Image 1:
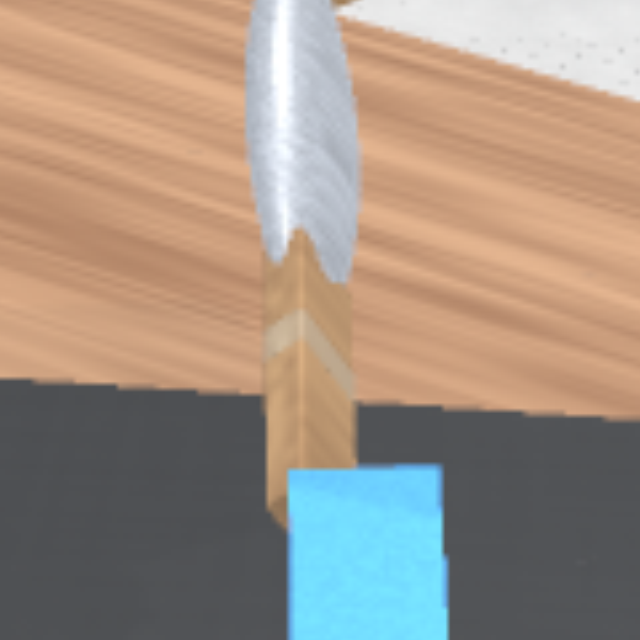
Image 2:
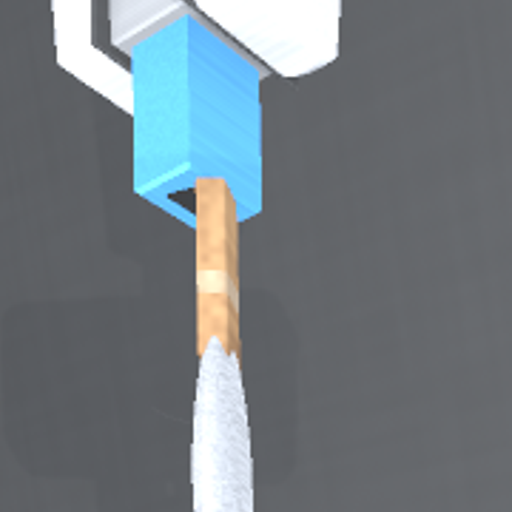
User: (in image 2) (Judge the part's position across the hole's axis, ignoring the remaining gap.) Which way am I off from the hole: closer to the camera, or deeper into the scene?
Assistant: Closer to the camera.
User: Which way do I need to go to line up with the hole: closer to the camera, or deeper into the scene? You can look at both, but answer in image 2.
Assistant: Deeper into the scene.
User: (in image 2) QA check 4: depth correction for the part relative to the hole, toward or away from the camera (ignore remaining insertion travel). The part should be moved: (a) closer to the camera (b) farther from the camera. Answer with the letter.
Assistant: b
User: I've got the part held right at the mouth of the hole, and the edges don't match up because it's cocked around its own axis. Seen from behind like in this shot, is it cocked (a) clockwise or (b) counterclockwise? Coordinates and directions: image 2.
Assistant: a
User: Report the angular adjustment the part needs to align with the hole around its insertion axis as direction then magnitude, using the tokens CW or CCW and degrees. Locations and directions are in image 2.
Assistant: CCW 26
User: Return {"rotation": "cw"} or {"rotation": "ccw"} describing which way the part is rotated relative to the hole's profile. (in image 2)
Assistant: {"rotation": "cw"}
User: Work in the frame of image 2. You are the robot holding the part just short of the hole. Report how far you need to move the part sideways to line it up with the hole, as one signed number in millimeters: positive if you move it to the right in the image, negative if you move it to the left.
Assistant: -1.7 mm
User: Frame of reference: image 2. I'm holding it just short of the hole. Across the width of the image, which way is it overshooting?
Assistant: To the right.
